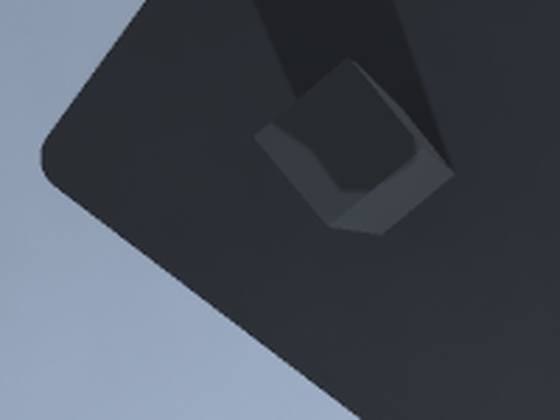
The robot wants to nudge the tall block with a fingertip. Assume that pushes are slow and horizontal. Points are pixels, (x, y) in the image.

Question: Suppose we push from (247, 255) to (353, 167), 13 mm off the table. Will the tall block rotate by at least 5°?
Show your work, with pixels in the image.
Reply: In the image, it goes mostly right.
The center of mass is at (367, 157). Projected to the push's height, it's at (381, 165).
The push's line passes above the center of mass.
Pushing right, above the center of mass, turns it clockwise.
Answer: Yes.
